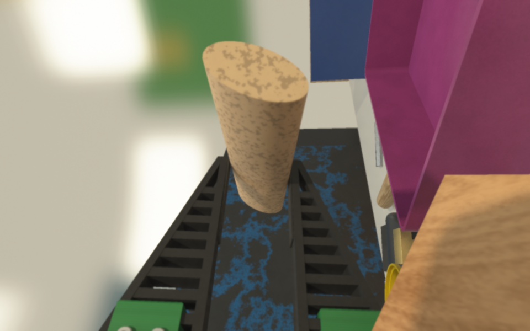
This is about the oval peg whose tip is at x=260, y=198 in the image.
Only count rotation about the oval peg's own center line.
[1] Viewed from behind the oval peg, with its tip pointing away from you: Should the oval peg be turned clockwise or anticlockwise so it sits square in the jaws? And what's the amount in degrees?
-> anticlockwise, 25 degrees

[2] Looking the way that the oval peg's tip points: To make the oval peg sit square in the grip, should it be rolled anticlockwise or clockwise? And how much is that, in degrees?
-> anticlockwise, 25 degrees
